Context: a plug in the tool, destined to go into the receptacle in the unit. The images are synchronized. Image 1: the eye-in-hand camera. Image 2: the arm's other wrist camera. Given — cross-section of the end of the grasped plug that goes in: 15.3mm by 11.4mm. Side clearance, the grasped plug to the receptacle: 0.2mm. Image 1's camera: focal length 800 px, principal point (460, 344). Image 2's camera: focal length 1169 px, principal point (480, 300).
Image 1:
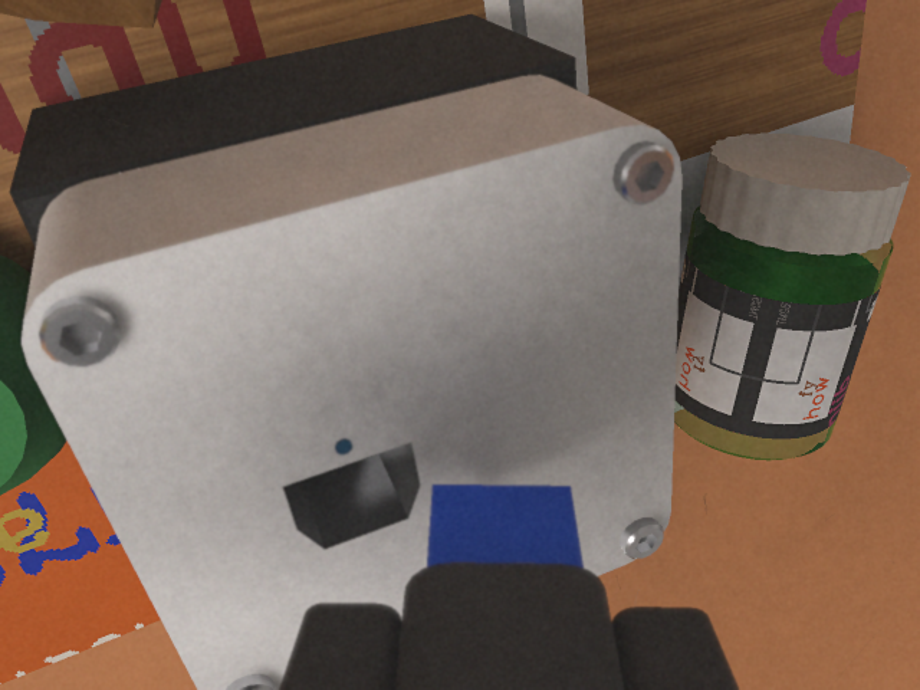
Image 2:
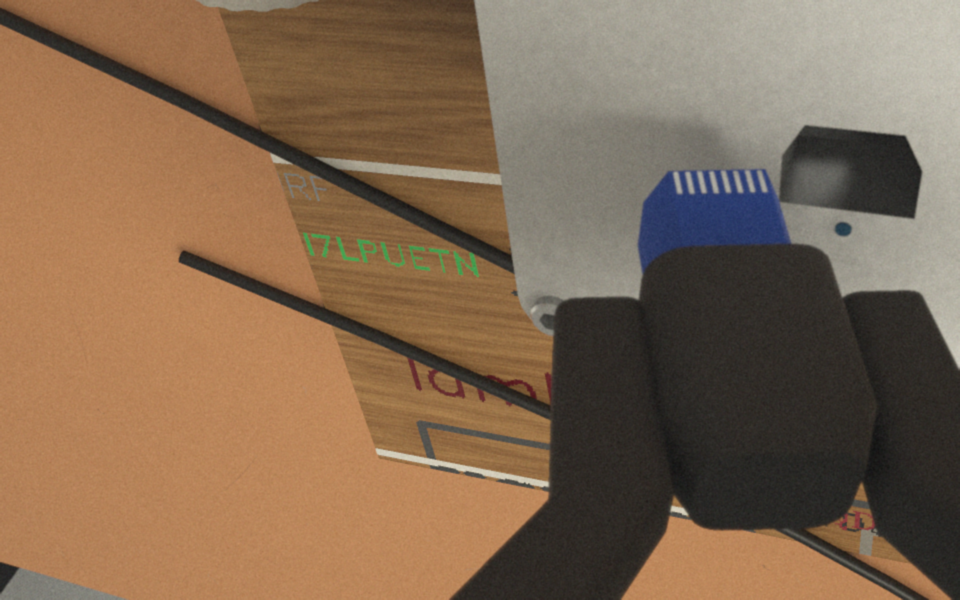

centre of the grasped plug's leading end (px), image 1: (500, 522)
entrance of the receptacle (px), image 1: (358, 500)
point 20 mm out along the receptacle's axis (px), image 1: (408, 627)
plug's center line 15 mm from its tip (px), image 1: (504, 628)
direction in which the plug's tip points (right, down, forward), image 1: [0.02, -0.50, 0.86]
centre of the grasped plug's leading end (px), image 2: (709, 206)
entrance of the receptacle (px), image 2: (849, 171)
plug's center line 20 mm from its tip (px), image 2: (740, 340)
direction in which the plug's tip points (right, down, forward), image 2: [-0.03, -0.74, 0.68]
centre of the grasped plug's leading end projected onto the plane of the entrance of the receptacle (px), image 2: (728, 151)
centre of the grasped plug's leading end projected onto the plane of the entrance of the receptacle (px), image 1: (466, 466)

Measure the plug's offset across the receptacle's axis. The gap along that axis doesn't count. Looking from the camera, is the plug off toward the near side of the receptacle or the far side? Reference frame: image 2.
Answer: Far side

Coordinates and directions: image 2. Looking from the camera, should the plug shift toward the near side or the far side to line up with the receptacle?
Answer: Near side

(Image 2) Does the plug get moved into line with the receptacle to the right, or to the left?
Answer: right

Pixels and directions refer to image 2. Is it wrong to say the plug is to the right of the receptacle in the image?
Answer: Yes

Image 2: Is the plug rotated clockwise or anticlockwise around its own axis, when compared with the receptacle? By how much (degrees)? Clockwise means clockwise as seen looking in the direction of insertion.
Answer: 8° clockwise

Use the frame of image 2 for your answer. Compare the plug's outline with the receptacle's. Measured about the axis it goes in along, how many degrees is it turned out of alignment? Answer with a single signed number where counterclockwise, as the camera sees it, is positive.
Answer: -8 degrees

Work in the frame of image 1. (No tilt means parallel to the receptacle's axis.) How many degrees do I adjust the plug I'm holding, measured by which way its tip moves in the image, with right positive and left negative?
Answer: -20°

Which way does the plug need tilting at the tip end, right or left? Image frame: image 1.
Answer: Left
